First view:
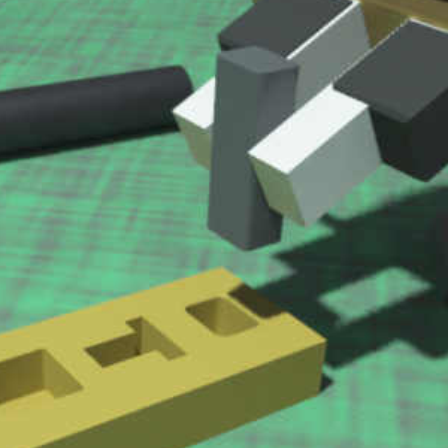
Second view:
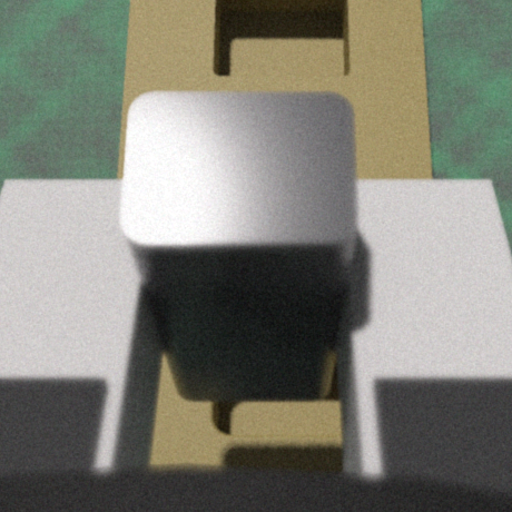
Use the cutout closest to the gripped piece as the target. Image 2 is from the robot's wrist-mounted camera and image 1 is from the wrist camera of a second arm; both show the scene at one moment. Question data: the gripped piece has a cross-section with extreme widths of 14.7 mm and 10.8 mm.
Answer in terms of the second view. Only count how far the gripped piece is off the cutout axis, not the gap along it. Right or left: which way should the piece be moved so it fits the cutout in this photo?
right
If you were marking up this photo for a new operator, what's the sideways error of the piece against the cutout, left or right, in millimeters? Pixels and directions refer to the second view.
Left, 2.7 mm
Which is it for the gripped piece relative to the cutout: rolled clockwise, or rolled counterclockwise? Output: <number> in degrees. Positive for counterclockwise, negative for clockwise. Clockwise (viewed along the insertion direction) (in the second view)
0
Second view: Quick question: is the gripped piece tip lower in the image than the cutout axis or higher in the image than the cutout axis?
lower
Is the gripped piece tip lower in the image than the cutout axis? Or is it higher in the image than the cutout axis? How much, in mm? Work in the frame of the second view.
lower, 2.2 mm
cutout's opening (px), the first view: (221, 315)
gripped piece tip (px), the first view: (243, 233)
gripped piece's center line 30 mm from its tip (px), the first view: (254, 98)
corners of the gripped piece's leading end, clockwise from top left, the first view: (203, 226), (242, 214), (284, 240), (244, 253)
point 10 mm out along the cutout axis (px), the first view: (224, 277)
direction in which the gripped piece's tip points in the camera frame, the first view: [-0.02, 0.82, 0.58]
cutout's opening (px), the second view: (280, 384)
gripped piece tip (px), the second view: (253, 346)
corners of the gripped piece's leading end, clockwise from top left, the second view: (179, 293), (328, 293), (331, 401), (174, 401)
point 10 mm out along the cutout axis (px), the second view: (281, 359)
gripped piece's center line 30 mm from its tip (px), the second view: (244, 215)
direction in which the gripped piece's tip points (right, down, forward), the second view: [0.00, 0.42, 0.91]
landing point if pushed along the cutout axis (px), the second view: (257, 402)
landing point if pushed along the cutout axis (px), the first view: (236, 318)
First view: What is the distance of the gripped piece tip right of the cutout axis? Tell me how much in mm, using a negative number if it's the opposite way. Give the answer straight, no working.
3.4
